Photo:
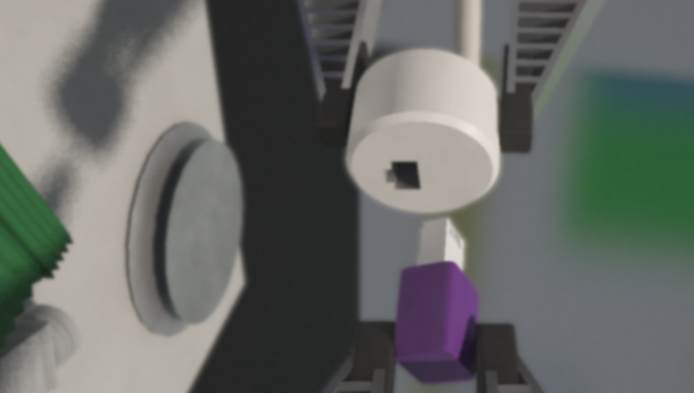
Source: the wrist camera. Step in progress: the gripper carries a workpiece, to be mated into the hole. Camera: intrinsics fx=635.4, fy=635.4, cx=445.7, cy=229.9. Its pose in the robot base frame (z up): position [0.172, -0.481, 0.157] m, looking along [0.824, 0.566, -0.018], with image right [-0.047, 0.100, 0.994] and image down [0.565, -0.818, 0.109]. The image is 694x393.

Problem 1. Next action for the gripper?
Roll the workpiece 20 degrees clockwise, as seen from its back end. Shift the workpiece 11.1 mm left. Then slide it straight in.
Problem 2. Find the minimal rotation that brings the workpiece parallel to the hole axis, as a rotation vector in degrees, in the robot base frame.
[-1, 0, 0]
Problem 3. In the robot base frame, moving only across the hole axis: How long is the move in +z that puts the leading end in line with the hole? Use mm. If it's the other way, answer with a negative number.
-11.1
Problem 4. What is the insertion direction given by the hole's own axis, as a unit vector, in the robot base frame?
[0.00, 1.00, -0.07]
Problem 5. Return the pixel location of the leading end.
(444, 231)
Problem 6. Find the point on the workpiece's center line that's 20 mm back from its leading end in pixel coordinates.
(439, 299)
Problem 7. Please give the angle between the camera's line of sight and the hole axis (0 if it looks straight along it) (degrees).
51
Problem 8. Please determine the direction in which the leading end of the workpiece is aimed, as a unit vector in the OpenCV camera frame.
[0.05, -0.82, 0.57]
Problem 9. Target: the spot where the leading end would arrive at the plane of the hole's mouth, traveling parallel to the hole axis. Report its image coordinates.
(446, 179)
